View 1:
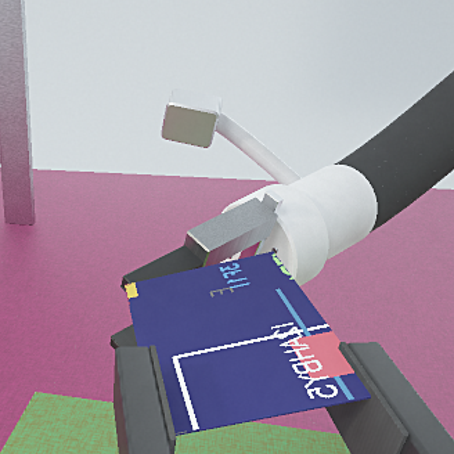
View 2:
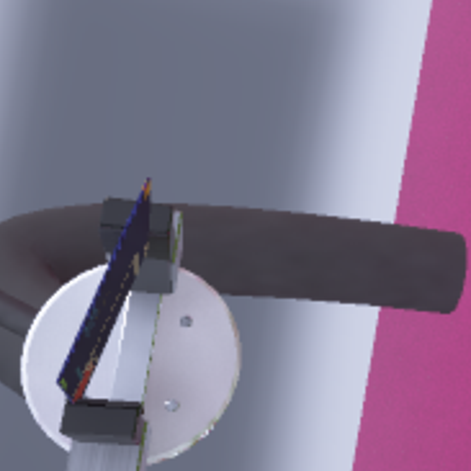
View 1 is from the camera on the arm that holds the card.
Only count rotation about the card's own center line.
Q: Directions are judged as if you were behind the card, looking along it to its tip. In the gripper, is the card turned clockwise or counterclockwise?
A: Counterclockwise
